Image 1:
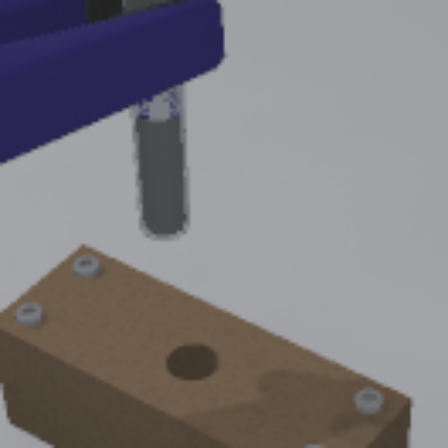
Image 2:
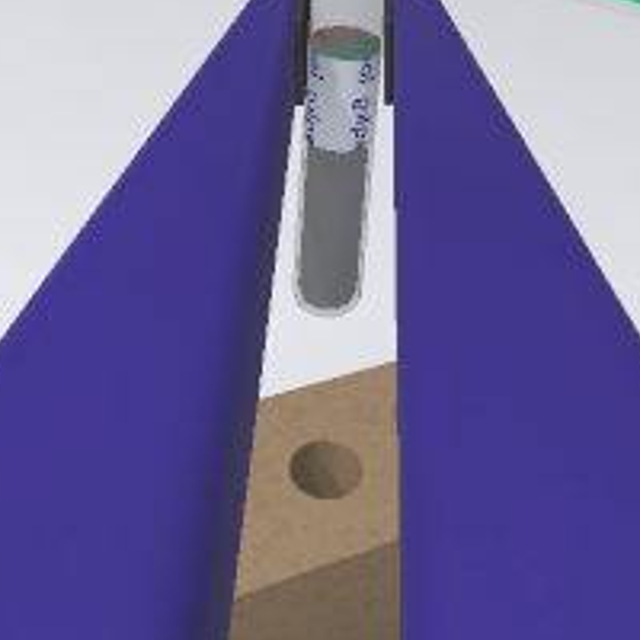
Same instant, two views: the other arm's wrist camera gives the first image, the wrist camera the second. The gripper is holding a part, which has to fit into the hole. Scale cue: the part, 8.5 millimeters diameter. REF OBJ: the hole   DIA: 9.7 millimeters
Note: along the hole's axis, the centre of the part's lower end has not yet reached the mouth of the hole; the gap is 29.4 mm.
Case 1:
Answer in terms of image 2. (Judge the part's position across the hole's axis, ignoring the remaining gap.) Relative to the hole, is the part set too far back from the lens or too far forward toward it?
Too far forward toward the lens, 2.3 mm.
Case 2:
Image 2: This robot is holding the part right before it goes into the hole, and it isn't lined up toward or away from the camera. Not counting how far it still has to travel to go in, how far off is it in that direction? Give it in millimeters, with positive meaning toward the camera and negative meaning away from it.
+2.3 mm
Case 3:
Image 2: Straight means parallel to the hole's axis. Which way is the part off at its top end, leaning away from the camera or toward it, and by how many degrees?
Away from the camera, 1.8°
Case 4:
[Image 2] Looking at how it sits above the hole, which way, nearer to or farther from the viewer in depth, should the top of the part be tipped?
Toward the viewer
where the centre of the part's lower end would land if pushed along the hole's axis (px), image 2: (305, 481)
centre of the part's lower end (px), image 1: (165, 228)
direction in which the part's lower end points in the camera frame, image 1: [0.02, 0.67, 0.74]
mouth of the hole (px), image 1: (192, 362)
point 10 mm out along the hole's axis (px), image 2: (333, 409)
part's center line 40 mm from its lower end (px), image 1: (151, 5)
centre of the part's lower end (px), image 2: (326, 297)
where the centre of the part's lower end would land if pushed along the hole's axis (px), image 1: (175, 357)
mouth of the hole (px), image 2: (325, 469)
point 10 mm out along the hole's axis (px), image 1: (189, 320)
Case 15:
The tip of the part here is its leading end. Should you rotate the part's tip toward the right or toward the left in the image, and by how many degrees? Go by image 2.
Toward the left, 1.9°
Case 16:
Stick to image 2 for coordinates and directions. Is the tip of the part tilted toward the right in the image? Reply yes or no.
yes
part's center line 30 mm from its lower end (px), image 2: (342, 79)
